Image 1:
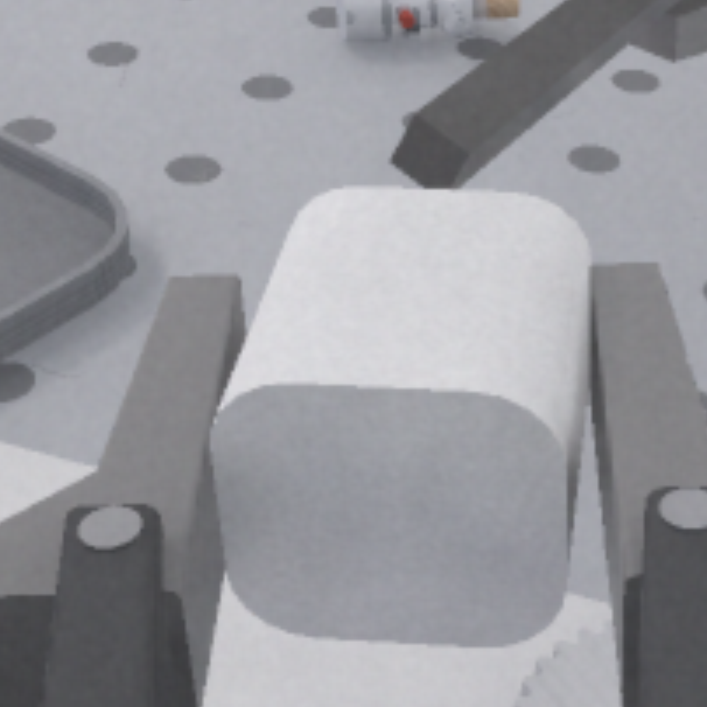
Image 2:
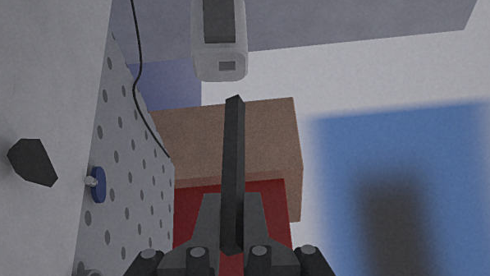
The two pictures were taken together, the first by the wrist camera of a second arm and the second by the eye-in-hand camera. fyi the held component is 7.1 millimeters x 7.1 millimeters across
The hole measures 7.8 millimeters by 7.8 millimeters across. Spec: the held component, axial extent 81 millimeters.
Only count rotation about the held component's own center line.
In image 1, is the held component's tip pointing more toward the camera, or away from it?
toward
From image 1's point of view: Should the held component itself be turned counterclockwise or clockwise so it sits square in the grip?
counterclockwise
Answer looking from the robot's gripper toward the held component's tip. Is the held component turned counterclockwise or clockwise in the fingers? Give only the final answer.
counterclockwise
